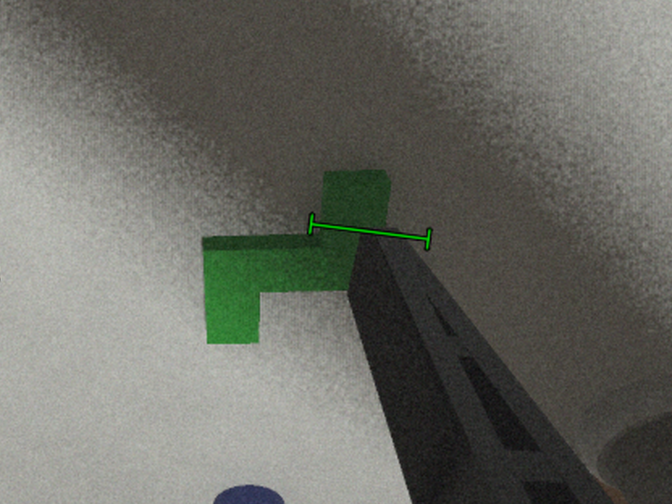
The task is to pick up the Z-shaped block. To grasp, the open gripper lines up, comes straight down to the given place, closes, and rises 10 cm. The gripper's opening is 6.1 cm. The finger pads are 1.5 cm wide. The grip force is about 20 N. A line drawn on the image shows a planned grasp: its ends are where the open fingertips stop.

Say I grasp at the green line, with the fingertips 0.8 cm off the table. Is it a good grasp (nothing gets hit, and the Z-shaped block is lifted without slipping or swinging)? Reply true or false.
true
